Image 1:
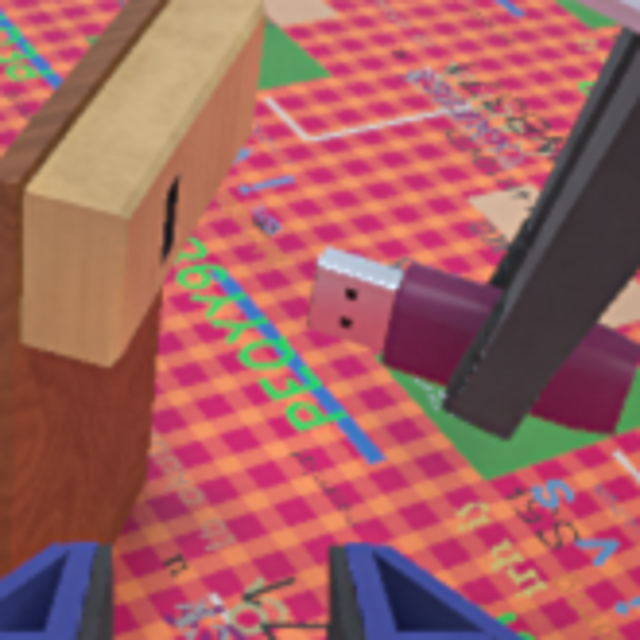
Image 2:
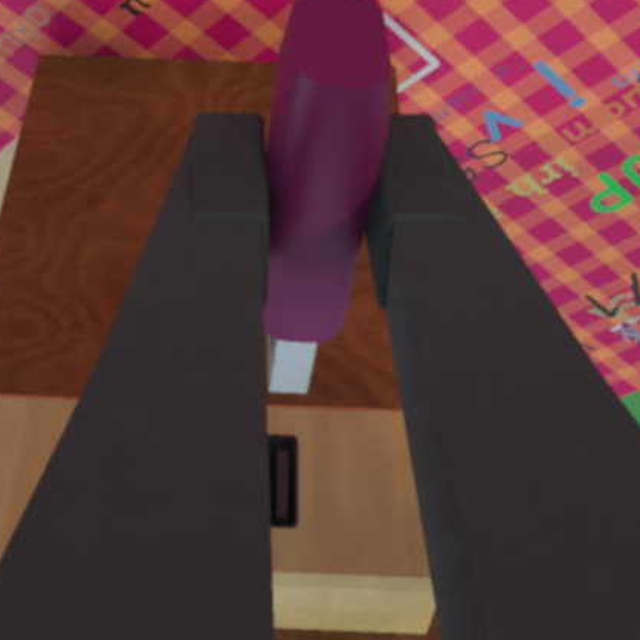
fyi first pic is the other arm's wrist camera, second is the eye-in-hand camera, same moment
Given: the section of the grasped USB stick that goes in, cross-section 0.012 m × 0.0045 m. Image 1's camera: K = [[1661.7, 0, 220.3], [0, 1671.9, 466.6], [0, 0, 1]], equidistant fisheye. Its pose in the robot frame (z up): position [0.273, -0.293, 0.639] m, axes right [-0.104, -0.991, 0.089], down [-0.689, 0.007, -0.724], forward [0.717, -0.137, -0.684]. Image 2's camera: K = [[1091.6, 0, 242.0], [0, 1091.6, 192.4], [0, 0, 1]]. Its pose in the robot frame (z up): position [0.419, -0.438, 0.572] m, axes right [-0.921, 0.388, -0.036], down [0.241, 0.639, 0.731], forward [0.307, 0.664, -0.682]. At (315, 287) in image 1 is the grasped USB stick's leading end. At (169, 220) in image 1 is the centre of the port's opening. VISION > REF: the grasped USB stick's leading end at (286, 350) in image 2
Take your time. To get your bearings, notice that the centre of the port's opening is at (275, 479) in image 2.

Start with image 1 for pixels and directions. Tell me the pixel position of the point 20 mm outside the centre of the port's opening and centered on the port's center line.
(303, 255)
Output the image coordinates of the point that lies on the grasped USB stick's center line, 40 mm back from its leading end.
(584, 376)
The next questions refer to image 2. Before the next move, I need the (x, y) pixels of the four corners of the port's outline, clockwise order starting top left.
(257, 435), (295, 437), (295, 526), (254, 524)
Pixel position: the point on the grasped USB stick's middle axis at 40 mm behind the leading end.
(330, 93)
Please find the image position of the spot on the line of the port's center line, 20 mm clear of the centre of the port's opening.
(281, 395)
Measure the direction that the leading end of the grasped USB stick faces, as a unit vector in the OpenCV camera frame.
[-0.07, 0.69, 0.72]
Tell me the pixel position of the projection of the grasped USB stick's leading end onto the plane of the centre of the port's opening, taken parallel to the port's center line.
(279, 447)
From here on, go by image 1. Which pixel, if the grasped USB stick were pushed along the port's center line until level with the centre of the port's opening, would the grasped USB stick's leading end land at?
(166, 248)
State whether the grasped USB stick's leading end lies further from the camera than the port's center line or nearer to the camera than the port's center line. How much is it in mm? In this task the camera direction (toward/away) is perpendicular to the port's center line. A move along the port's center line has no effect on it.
further, 2.5 mm
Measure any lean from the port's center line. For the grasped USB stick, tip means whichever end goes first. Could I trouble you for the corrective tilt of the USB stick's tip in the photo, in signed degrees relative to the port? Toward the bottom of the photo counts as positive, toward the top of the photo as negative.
+3°
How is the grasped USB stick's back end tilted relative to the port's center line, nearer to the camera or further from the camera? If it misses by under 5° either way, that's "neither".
neither
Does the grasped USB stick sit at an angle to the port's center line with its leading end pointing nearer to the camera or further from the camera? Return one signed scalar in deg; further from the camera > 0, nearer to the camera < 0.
2
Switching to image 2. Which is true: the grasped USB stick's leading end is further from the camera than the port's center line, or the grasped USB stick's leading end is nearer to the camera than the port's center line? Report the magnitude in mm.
further, 4.7 mm
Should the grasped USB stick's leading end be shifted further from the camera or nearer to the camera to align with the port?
nearer
